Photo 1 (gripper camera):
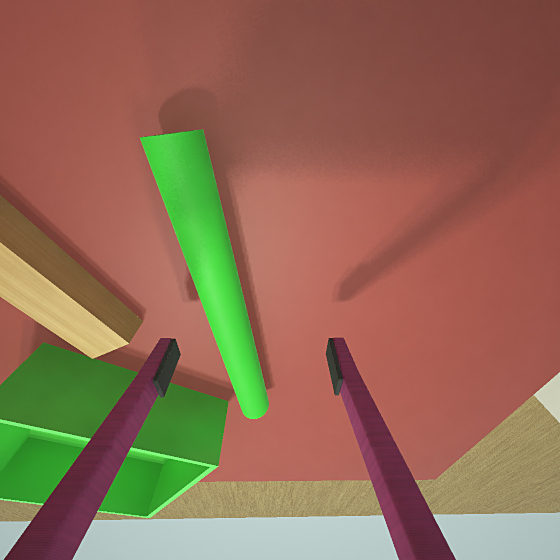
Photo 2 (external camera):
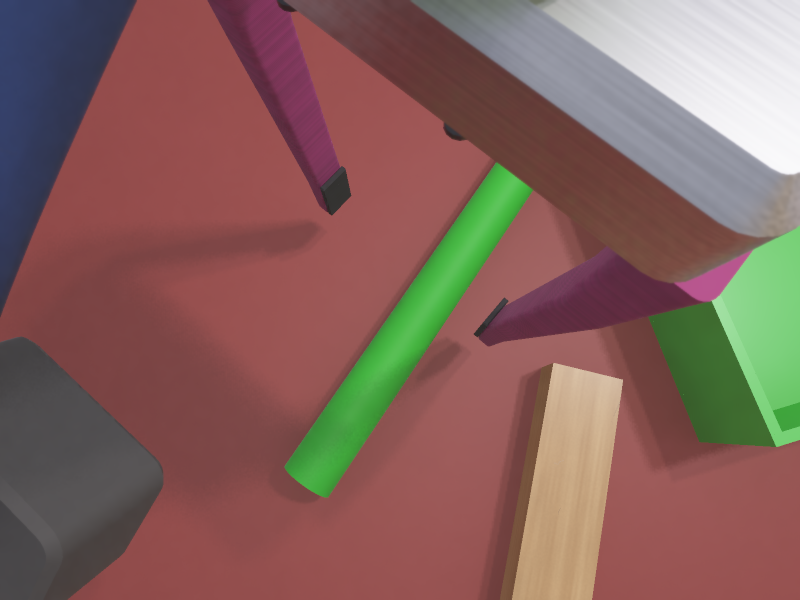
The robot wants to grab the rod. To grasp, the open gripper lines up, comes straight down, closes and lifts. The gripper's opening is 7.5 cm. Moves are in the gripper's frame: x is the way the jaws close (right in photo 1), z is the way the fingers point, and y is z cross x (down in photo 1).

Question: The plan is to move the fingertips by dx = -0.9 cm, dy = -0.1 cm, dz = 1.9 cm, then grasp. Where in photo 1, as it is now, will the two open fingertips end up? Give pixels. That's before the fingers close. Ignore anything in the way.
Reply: [172, 318] and [304, 318]

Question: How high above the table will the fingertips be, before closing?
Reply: 0.8 cm

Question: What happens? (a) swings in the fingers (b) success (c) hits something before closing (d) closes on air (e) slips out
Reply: b

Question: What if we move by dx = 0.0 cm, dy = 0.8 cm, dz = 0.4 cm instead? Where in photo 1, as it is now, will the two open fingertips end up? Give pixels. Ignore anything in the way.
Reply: [184, 349] and [323, 348]

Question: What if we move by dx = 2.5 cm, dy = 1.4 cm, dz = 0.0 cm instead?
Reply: [231, 363] and [368, 362]

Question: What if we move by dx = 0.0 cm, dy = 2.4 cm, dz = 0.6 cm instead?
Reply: [191, 366] and [319, 365]
